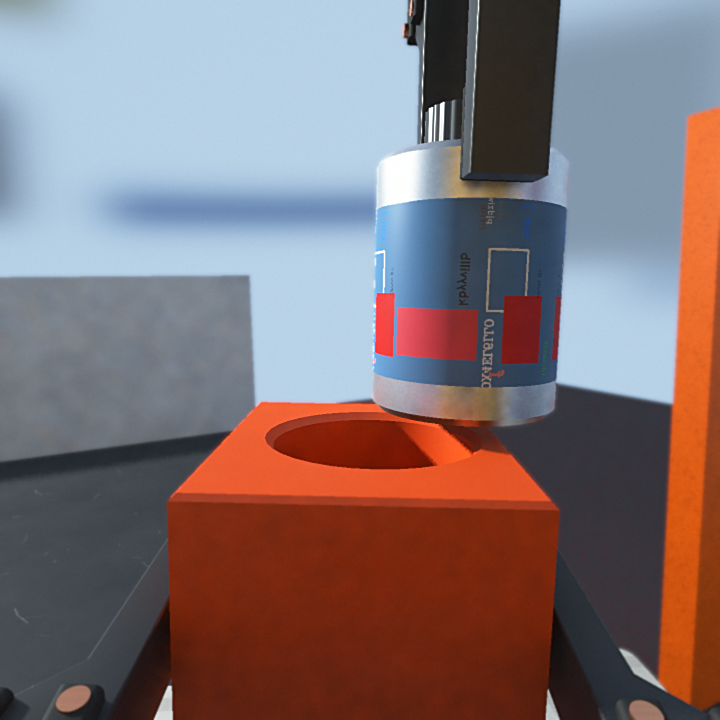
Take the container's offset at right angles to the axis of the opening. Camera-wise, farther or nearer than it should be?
Farther
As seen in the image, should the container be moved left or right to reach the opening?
Left
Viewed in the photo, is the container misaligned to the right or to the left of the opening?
Right
